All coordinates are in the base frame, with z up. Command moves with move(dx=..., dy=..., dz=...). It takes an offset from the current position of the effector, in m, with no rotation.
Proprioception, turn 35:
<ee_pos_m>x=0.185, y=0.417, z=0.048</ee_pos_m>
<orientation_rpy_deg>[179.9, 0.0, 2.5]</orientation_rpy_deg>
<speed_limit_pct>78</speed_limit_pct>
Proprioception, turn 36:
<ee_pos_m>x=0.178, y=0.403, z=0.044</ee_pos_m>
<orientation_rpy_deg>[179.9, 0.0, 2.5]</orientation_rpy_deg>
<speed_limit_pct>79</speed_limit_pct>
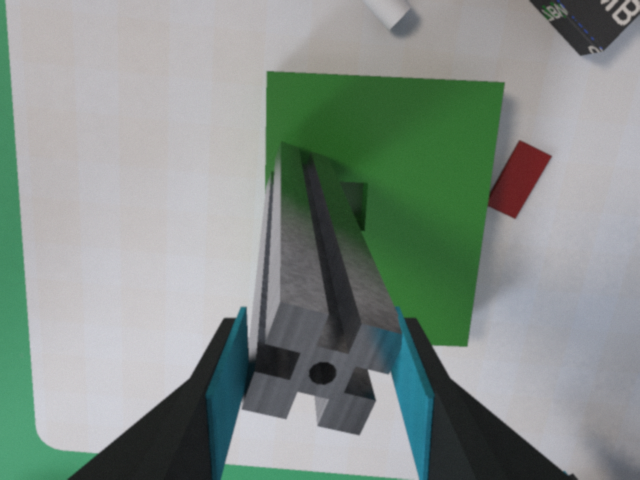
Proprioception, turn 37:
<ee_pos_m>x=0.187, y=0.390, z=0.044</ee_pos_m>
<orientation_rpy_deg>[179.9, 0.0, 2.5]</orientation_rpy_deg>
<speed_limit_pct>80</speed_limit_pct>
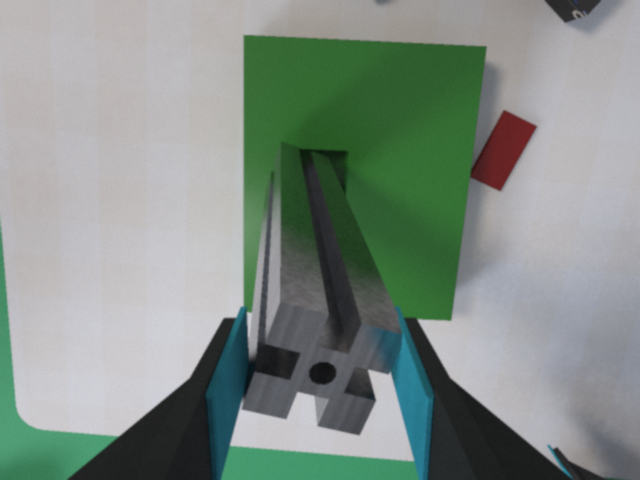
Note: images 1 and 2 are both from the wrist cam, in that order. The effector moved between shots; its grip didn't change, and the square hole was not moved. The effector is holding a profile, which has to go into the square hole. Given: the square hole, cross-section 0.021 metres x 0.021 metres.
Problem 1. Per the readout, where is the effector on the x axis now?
0.187

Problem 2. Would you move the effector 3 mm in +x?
move(dx=0.003, dy=0.000, dz=0.000)

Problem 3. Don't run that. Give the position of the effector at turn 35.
x=0.185, y=0.417, z=0.048
